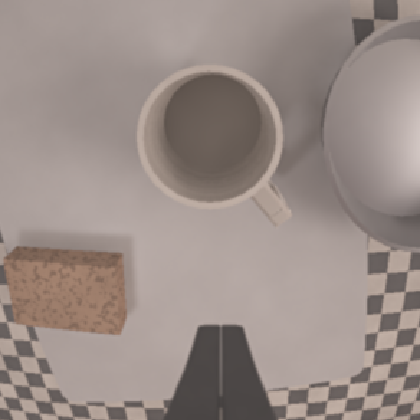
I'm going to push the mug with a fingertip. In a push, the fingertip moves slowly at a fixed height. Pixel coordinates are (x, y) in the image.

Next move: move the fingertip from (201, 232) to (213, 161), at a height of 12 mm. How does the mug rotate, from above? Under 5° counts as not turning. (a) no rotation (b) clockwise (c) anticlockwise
a
